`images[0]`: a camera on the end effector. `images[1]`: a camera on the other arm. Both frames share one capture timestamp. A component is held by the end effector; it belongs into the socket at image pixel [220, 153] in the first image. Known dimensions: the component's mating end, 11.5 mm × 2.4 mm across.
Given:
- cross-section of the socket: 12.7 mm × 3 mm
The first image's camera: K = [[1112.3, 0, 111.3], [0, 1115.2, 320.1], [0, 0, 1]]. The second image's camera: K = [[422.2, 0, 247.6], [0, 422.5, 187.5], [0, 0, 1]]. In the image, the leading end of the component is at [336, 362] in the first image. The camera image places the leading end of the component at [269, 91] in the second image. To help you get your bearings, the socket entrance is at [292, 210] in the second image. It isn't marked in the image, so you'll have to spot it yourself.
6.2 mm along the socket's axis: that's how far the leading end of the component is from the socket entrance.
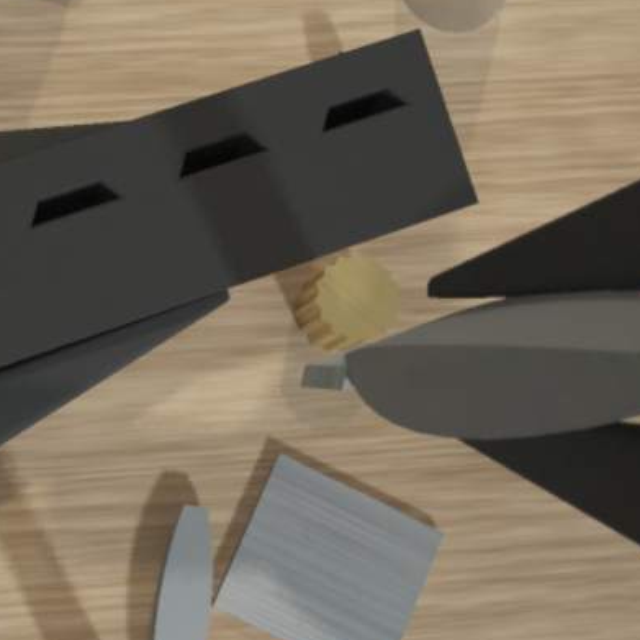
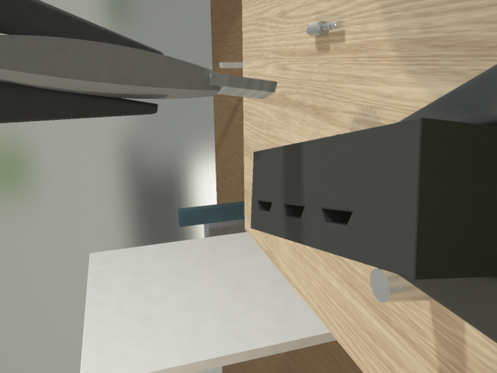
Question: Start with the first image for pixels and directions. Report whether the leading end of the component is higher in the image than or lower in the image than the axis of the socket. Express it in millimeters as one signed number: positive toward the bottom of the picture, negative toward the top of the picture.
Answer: 30.9
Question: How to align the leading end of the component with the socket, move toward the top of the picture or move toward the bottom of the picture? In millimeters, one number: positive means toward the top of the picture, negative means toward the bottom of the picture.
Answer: 30.9
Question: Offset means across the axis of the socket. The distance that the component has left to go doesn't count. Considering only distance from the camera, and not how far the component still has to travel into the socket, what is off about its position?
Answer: It is too far from the camera
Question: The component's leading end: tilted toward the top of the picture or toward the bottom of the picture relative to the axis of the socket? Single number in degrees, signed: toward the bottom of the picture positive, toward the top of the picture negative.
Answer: 0
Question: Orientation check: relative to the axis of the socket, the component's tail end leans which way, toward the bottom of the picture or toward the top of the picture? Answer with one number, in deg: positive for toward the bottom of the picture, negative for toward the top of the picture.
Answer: 0
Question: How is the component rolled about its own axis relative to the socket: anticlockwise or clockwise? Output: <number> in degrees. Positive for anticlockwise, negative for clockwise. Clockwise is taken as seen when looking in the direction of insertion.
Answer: 1
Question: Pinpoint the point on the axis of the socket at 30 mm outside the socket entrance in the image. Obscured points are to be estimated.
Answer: [280, 101]
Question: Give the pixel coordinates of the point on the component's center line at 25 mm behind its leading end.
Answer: [411, 363]
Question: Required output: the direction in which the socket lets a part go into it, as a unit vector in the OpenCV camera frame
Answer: [-0.12, 0.04, 0.99]
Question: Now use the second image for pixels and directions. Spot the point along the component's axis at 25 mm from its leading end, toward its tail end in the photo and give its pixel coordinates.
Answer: [173, 79]
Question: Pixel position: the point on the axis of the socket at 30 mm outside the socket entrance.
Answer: [176, 208]
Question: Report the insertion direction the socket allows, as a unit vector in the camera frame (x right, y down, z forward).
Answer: [0.95, 0.04, 0.32]
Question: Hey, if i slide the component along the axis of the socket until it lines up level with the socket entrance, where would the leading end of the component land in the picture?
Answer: [291, 94]
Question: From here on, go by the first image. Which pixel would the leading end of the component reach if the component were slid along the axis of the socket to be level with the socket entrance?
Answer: [321, 362]
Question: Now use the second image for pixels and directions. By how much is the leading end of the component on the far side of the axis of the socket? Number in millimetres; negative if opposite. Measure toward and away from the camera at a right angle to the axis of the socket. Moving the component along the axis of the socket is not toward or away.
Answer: 7.1
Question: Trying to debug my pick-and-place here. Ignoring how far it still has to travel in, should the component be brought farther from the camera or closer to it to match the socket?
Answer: Closer
